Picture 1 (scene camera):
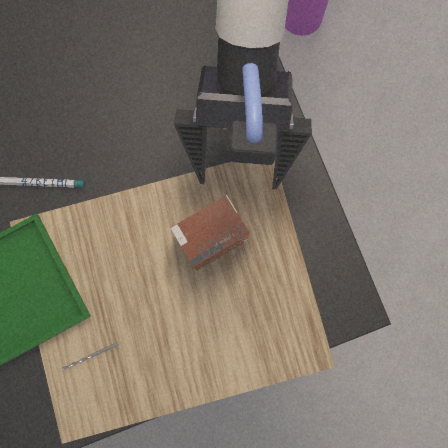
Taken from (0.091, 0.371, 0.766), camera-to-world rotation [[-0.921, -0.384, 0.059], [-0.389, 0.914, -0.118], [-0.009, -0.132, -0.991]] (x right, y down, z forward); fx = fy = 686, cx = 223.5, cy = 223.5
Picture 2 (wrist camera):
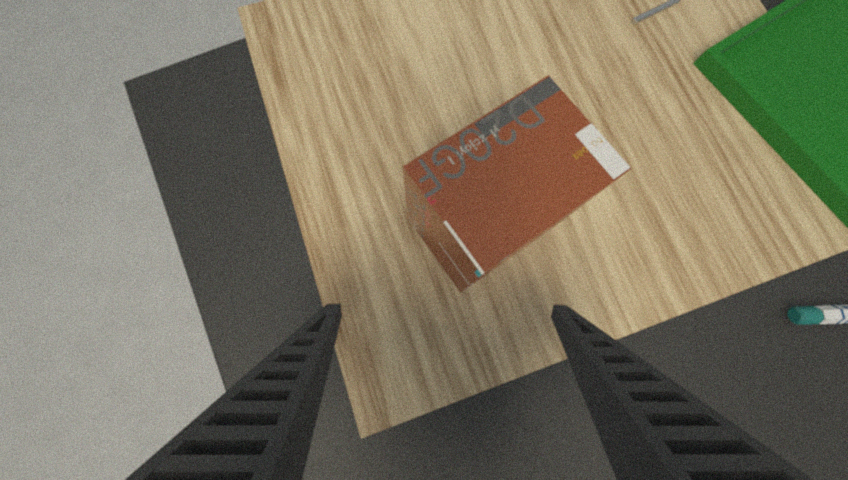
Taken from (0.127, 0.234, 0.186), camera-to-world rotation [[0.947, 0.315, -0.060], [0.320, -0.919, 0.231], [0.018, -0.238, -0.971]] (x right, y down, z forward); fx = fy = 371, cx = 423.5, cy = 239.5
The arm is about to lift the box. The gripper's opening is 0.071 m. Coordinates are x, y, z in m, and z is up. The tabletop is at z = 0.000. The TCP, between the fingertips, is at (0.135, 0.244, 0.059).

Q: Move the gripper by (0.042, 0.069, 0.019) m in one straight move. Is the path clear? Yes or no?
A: Yes

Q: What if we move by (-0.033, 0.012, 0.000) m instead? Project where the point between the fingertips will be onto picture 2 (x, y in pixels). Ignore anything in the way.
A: (367, 245)

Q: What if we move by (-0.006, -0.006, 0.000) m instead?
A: (424, 321)

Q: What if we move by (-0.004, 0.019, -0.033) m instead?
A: (445, 269)

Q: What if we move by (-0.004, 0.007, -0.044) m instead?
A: (435, 298)
